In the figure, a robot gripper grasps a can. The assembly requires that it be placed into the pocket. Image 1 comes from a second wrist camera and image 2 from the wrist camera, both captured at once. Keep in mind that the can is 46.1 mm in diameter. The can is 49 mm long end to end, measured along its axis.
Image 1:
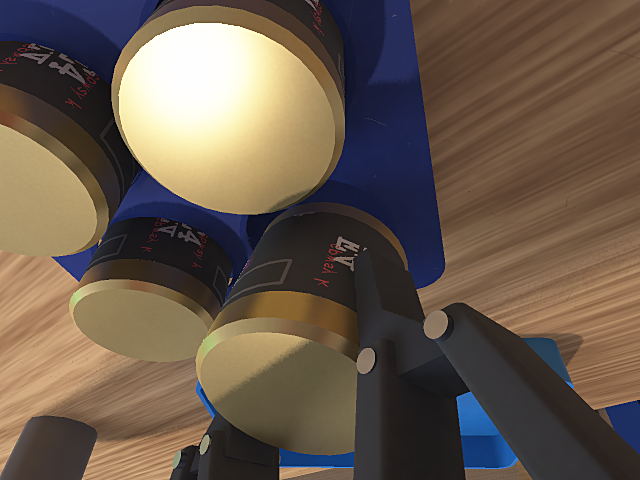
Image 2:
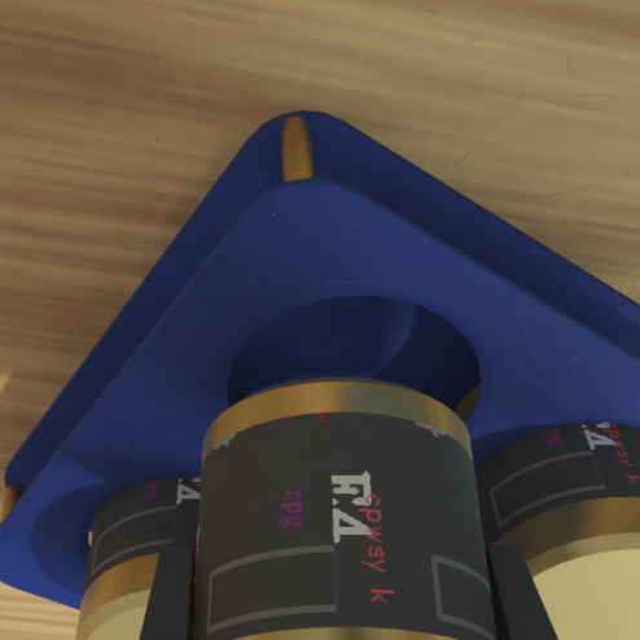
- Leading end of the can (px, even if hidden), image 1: [332, 263]
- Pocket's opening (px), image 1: [317, 237]
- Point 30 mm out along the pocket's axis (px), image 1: [314, 313]
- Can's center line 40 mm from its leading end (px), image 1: [301, 368]
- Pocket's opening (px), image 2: [353, 396]
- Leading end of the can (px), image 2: [334, 439]
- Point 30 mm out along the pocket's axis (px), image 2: [369, 528]
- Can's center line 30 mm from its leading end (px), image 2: [341, 611]
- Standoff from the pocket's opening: 13.0 mm
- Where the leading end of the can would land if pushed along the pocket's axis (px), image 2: [329, 387]
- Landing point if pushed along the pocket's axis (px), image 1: [332, 234]
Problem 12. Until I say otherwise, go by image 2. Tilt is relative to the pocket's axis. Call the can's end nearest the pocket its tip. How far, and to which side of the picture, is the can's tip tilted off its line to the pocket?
3.1° to the right
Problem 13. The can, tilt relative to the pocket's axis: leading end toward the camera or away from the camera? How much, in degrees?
Toward, 14.3°
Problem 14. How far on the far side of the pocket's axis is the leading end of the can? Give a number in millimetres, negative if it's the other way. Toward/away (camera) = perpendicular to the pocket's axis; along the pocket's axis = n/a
-3.2
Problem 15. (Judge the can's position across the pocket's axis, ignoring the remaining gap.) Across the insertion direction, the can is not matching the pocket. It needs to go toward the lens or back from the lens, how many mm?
Back from the lens, 3.2 mm.
